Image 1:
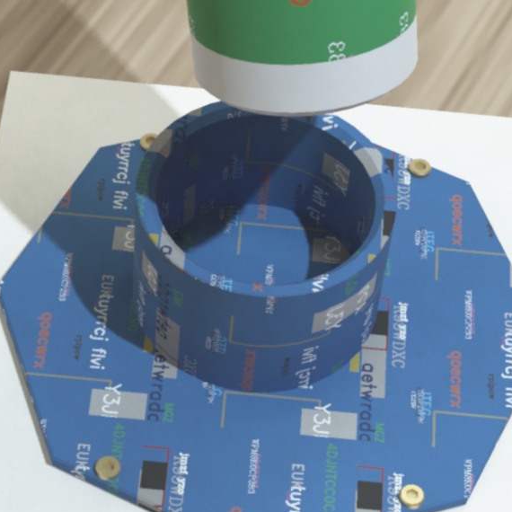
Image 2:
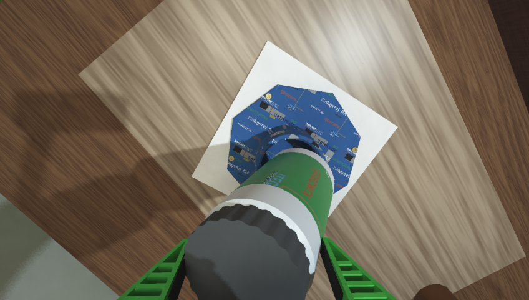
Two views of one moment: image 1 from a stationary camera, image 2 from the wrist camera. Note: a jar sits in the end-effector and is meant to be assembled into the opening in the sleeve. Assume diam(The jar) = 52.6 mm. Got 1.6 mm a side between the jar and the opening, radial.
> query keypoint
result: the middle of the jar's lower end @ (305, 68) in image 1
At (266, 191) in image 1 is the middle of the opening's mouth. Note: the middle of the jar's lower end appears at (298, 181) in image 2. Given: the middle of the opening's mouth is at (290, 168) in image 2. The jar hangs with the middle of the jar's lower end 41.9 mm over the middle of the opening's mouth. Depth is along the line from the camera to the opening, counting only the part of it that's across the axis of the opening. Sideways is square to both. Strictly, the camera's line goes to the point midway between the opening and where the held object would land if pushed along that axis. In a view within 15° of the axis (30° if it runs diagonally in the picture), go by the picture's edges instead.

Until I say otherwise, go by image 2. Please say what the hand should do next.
Swing the jar's rear end 19 degrees right and 10 degrees farther from the camera, pivoting on its leading end. Move the jar 0.003 m left and 0.006 m farther from the camera. Then guide it straight in.
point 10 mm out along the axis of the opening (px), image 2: (292, 173)
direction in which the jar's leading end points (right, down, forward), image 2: [0.34, -0.24, 0.91]
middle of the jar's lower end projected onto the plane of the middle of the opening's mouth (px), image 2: (291, 162)
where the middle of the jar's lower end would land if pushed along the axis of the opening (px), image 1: (291, 184)
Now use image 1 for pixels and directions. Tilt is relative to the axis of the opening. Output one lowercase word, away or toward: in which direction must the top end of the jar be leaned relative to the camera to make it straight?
toward
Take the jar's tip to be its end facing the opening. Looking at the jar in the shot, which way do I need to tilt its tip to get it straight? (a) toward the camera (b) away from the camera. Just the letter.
b
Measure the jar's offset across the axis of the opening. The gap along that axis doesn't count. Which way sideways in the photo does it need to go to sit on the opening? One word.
left
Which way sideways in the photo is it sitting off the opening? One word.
right
